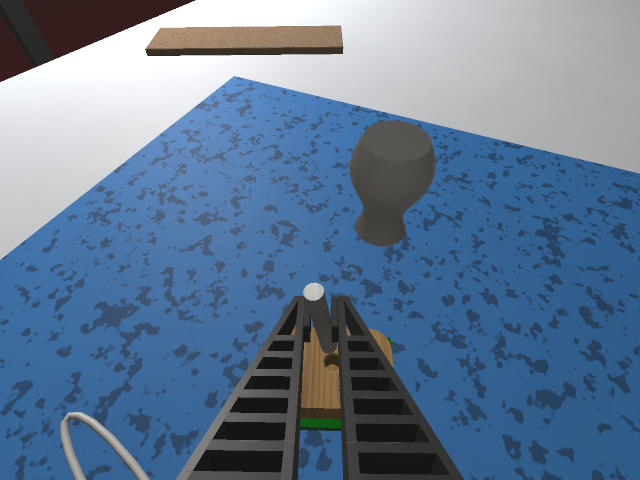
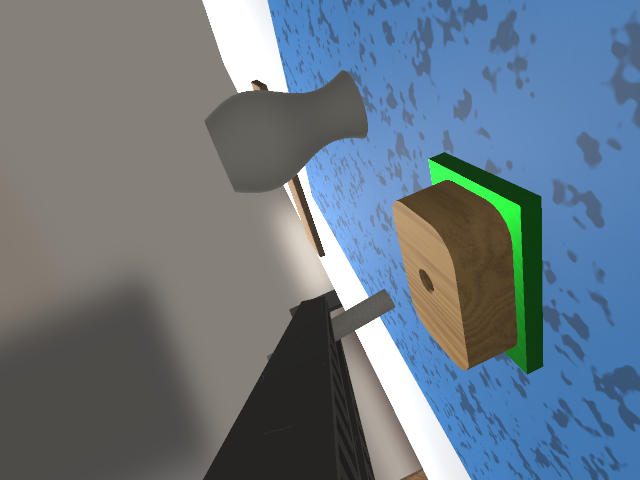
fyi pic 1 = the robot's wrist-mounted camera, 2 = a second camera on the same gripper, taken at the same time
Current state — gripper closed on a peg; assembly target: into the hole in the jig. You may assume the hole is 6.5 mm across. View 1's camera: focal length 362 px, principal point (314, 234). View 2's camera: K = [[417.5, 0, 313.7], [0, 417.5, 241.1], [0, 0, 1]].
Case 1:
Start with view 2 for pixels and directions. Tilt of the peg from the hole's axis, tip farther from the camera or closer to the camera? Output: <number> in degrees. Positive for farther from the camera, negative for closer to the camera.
-6

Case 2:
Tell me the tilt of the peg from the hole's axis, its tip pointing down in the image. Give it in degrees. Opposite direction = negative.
-5

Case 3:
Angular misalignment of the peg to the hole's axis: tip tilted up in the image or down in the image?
Up

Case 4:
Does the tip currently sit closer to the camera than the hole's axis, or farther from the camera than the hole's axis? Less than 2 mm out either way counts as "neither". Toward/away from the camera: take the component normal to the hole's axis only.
Farther
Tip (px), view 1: (328, 345)
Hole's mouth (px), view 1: (333, 362)
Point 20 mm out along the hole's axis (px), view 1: (334, 341)
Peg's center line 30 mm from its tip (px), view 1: (317, 306)
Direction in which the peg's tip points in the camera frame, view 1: [0.15, 0.65, 0.75]
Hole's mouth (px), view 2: (426, 281)
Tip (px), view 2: (389, 298)
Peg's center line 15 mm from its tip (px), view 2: (344, 323)
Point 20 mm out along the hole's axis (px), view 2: (363, 310)
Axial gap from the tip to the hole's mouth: 11.1 mm
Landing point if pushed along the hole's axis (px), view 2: (423, 282)
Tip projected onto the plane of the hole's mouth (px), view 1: (328, 356)

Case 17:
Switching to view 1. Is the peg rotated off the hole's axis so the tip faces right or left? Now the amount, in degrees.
Right, 8°

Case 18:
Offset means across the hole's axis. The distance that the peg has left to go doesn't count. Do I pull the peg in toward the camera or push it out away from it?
Pull it in toward the camera, 2.1 mm.

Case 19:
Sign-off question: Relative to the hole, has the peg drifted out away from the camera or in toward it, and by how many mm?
Out away from the camera, 2.1 mm
